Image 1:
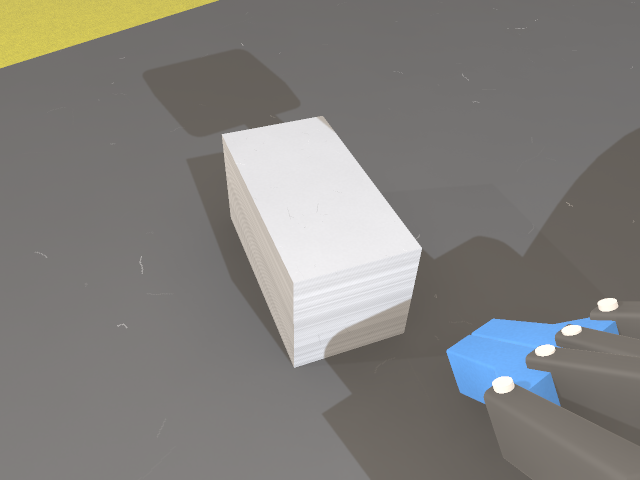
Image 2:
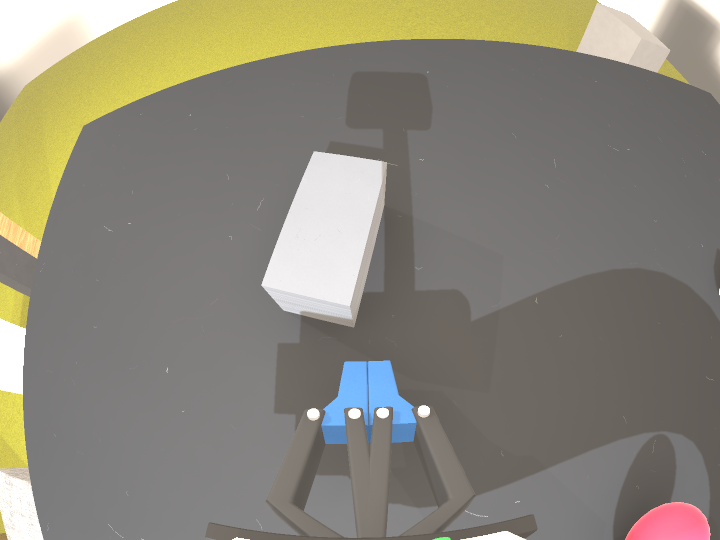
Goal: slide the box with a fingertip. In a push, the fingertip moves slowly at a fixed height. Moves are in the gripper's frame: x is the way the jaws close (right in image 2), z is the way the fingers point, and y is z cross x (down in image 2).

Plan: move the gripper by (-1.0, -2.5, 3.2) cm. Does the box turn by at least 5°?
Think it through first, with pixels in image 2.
The push goes from (367, 372) to (344, 287).
In image 2, it goes mostly up.
The center of mass is at (333, 237). Projected to the push's height, it's at (334, 246).
The push's line passes through the center of mass.
Pushing up, through the center of mass, slides it with almost no turn.
Answer: No
